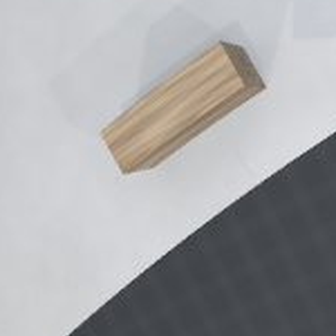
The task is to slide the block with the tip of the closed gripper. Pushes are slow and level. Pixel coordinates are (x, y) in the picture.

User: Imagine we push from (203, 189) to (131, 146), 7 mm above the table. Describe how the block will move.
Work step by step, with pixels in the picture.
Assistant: In the picture, it goes mostly left.
The center of mass is at (182, 108). Projected to the push's height, it's at (189, 108).
The push's line passes below the center of mass.
Pushing left, below the center of mass, turns it clockwise.
Answer: It slides, and turns clockwise by about 30° (seen from above).
